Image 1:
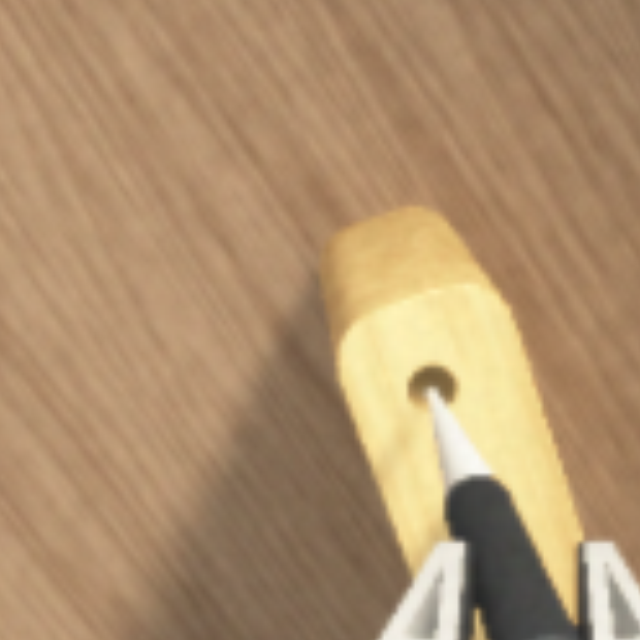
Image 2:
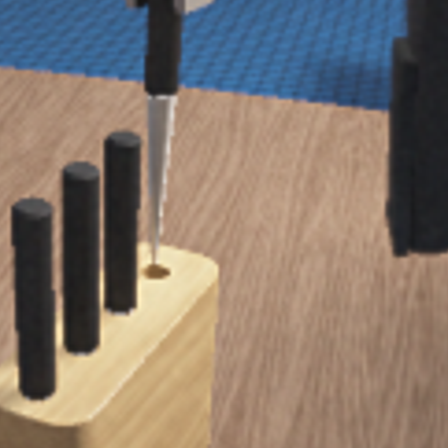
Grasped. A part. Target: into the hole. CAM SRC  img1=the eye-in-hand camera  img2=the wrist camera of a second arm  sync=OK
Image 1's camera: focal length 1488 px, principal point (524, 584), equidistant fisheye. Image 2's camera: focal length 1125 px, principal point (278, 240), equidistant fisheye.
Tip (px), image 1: (430, 392)
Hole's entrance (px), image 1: (432, 388)
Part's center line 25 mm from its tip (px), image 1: (449, 438)
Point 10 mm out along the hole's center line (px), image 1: (439, 405)
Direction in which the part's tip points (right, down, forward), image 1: [-0.17, -0.40, 0.90]
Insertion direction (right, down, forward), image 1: [-0.17, -0.40, 0.90]
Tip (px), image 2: (153, 263)
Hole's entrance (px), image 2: (155, 272)
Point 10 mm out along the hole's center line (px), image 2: (156, 242)
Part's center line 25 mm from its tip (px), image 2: (156, 187)
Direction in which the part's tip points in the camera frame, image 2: [-0.09, 0.88, 0.48]
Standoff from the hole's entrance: 3 mm
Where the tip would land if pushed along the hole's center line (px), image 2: (153, 271)
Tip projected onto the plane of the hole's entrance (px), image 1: (429, 388)
